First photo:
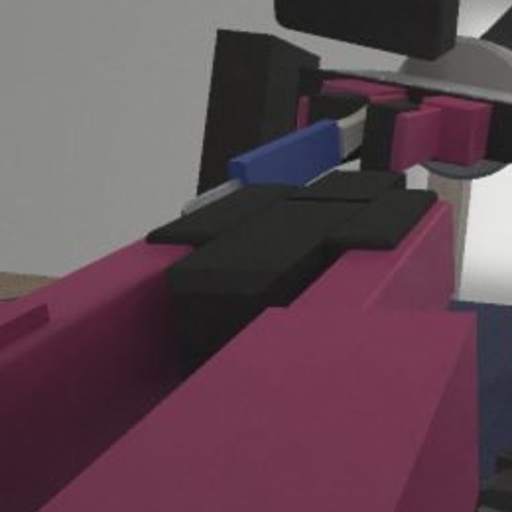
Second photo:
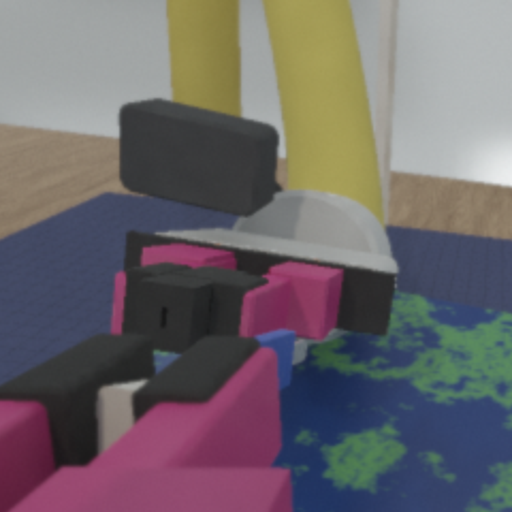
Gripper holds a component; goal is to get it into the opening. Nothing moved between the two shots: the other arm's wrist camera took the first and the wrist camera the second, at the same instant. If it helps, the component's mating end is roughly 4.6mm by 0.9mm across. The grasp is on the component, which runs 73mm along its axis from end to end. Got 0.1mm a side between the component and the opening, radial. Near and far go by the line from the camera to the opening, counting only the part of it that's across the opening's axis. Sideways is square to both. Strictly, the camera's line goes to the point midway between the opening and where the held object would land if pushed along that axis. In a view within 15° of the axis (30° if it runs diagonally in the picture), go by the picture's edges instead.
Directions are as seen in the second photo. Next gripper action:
Tilt the component's tail end 7 degrees down in the image, pivoting on its leading end. Move the component 22 mm up in the image and 24 mm away from the camera. Then guide it straight in.
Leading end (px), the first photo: [183, 218]
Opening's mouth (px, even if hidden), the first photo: [372, 214]
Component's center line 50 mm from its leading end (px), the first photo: [334, 141]
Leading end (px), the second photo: [305, 348]
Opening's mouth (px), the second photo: [163, 318]
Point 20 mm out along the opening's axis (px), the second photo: [120, 334]
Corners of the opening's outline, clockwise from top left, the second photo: [162, 307], [167, 307], [165, 328], [160, 328]
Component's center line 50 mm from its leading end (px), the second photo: [207, 388]
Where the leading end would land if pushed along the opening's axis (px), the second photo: [306, 348]
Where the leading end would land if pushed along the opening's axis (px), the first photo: [180, 219]
